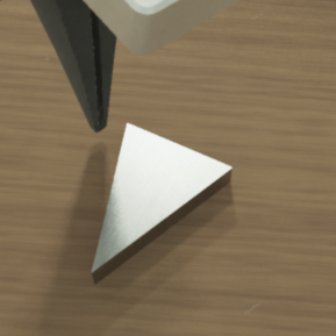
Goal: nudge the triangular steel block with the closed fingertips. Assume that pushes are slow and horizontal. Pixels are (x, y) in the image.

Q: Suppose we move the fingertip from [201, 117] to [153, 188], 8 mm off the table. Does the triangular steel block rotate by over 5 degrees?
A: No
